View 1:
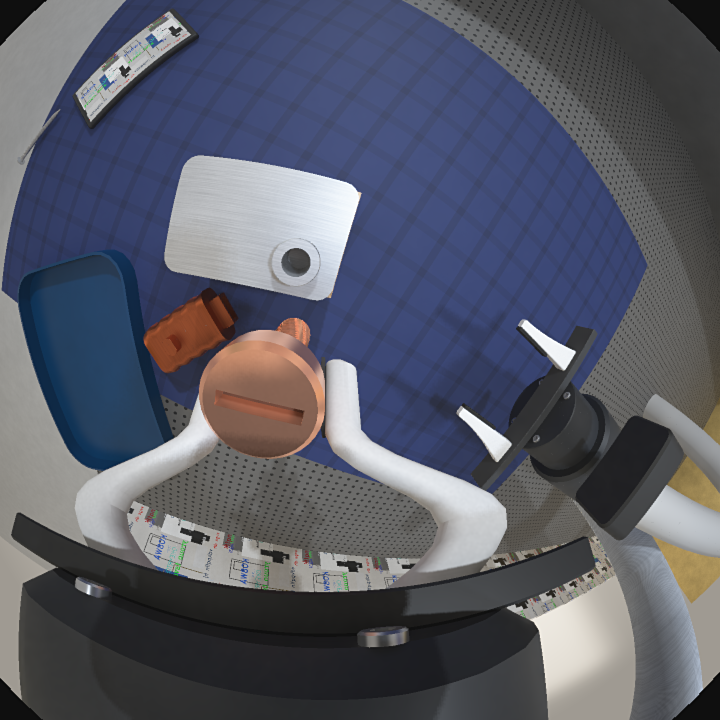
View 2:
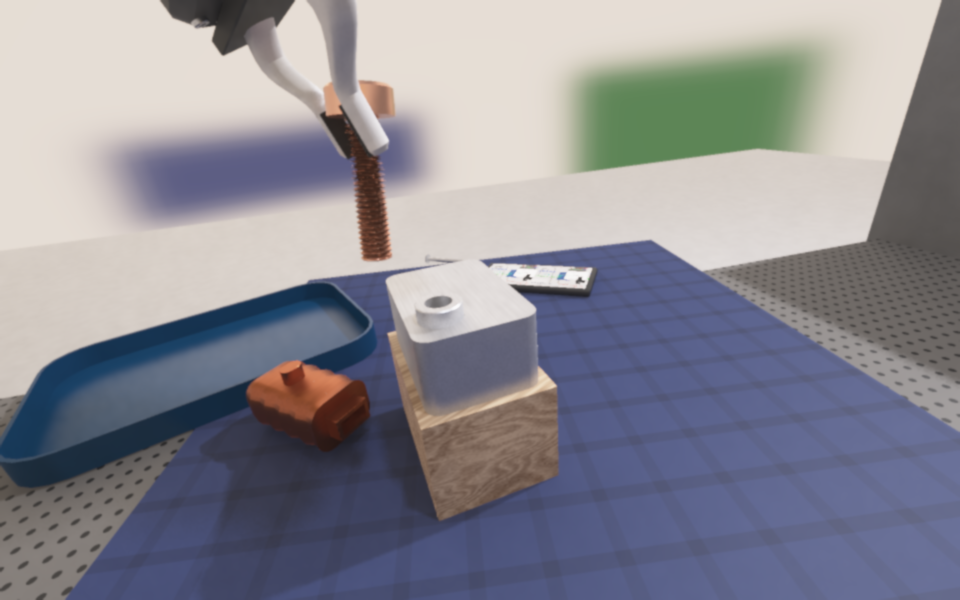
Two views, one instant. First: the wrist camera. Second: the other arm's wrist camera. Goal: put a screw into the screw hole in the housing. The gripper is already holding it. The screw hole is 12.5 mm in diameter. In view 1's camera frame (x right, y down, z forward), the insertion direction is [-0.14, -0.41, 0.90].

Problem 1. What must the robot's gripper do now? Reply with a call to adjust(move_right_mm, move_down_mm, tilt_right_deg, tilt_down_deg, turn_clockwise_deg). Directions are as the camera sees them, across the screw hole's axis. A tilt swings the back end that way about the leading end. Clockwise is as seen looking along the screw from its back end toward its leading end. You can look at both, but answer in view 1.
adjust(0.5, -22.8, 2, 7, 0)
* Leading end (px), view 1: x=293, y=333
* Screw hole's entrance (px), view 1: x=295, y=262
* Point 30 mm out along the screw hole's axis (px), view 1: x=290, y=270
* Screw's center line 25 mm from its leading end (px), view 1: x=284, y=352
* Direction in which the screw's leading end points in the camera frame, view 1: [-0.10, -0.30, 0.95]
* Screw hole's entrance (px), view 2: x=438, y=301
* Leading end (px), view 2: x=377, y=258
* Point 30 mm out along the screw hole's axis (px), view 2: x=428, y=234
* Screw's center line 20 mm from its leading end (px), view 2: x=371, y=204
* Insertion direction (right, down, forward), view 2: [0.09, 0.90, 0.42]
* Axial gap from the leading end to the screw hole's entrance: 26.5 mm
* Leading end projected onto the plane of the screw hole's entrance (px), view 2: x=389, y=319
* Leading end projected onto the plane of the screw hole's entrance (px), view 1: x=297, y=314

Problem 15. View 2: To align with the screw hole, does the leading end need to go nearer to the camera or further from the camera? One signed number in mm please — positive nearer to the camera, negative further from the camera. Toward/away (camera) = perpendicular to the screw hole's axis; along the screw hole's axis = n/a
-8.9

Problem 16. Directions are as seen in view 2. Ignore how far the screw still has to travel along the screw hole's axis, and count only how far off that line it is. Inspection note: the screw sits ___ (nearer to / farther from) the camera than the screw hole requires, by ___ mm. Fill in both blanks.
Nearer to, 8.9 mm

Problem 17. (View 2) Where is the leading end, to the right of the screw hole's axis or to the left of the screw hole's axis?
Left

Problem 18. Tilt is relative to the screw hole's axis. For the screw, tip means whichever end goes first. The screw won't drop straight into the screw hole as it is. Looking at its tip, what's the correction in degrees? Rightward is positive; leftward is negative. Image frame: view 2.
+5°

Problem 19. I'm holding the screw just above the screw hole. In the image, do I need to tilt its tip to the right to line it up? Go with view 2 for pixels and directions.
Yes
